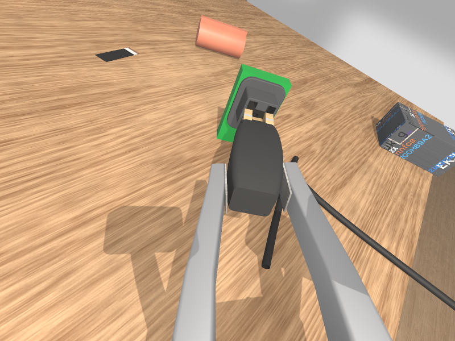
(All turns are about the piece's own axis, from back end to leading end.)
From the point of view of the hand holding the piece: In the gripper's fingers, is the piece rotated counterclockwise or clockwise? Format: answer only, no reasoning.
Clockwise

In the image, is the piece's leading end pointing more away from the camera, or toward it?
Away
